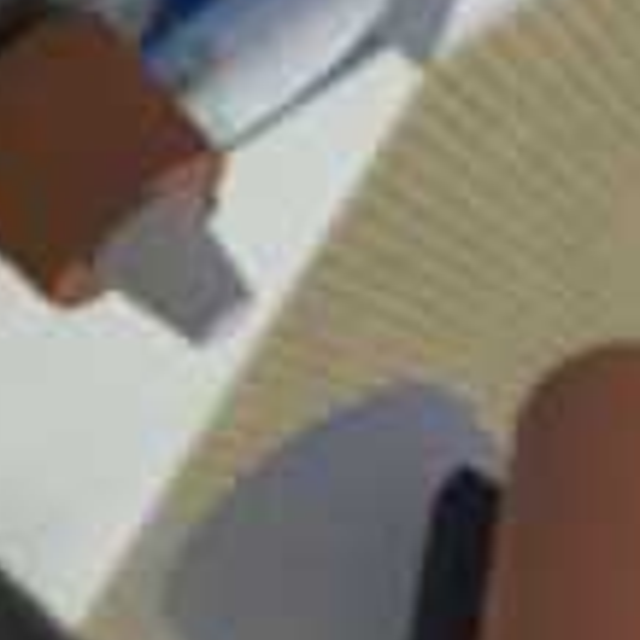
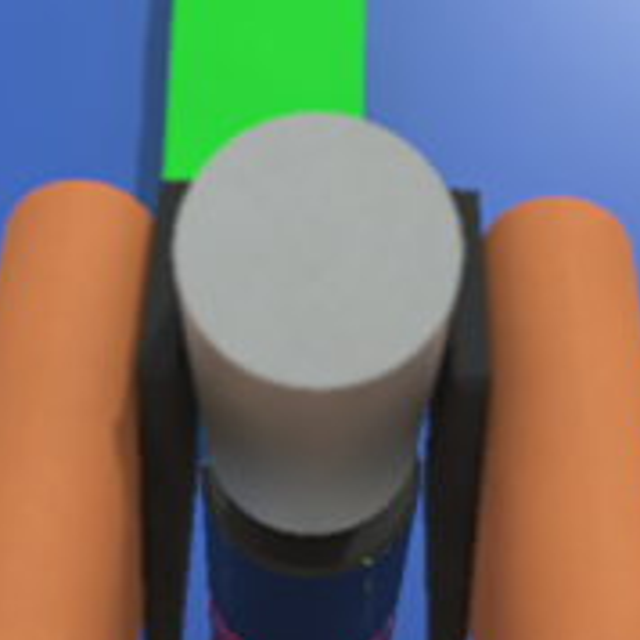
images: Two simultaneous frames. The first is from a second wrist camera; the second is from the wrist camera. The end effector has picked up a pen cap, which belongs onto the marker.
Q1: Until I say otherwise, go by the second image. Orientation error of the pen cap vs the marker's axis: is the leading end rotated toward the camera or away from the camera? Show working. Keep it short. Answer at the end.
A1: Leading end at (312, 428)
30 mm back along its center line: (316, 302)
If it were straight, that would be at (325, 223)
The difference has a component of 76.9 px toward the camera
At about 16.6 px/mm, that's 76.9 / 16.6 = 4.6 mm
Its back end leans asin(4.6 / 30) = 9° that way, so its leading end points away from the camera
So: Away
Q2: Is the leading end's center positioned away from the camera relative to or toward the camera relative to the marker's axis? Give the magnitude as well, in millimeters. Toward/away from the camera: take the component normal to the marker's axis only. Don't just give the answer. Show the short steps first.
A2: The second image: leading end at (312, 428), marker at (315, 402)
The first image: leading end at (306, 498), marker at (228, 323)
Let g be the gap along the axis, d the offset away from the second image's camera, and s the offset to the right in the second image
s ≈ -0.1 mm
In the second image it looks -1.7 mm out along the axis: 0.38 g + 0.92 d = -1.7
In the first image it looks 7.1 mm out along the axis: 0.97 g + 0.2 d + 0.11 s = 7.1
Solving: g = 8.4 mm, d = -5.3 mm
So: Toward, 5.3 mm
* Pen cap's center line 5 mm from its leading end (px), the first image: (383, 593)
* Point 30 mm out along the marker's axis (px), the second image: (328, 207)
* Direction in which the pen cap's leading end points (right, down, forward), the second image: [-0.02, 0.29, 0.96]
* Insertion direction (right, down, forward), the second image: [-0.03, 0.44, 0.90]
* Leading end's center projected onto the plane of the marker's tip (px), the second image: (309, 473)
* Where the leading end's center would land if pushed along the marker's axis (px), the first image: (161, 347)
